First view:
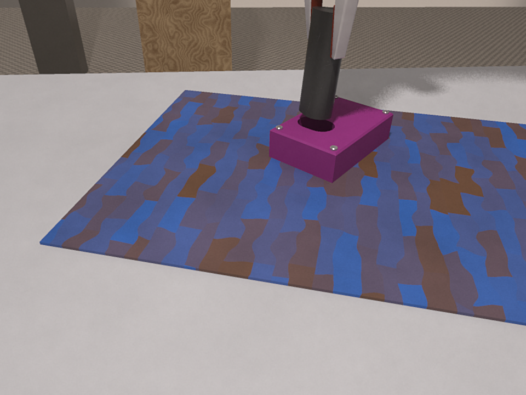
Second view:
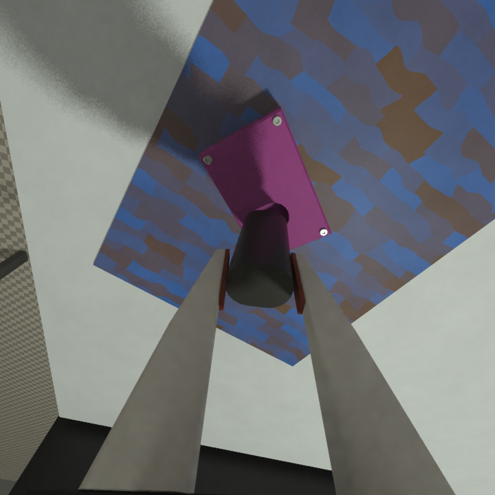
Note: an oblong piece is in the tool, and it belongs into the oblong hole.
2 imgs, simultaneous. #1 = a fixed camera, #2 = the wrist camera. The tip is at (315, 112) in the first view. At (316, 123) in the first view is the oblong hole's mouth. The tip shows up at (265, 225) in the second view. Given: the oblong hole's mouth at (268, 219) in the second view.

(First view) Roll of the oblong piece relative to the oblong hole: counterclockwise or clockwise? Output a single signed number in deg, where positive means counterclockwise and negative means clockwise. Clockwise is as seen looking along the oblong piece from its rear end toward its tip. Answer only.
-31
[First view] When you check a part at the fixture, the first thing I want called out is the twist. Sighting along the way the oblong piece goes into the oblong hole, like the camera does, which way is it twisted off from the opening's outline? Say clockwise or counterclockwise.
clockwise
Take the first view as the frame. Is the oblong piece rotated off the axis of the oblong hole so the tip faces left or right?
left
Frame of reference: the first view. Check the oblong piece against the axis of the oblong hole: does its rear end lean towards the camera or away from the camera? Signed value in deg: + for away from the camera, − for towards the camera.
5
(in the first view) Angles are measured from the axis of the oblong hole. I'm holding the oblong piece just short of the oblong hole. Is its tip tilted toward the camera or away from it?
Toward the camera.
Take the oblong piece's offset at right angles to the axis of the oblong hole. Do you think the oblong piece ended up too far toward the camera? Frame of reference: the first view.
No
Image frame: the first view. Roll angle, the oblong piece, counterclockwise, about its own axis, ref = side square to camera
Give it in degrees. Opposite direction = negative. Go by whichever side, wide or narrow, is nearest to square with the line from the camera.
29
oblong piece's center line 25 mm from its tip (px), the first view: (319, 83)
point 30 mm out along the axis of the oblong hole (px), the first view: (319, 89)
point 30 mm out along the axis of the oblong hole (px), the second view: (269, 238)
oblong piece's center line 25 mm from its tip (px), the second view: (263, 239)
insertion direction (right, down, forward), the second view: [0.05, -0.52, 0.85]
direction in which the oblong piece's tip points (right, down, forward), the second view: [0.10, -0.44, 0.89]
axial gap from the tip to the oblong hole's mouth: 9.1 mm
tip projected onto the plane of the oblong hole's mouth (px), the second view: (265, 220)
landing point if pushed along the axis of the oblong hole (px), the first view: (314, 122)
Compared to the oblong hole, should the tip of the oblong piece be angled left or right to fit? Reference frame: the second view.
Left.
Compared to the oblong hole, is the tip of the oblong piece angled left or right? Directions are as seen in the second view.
Right.
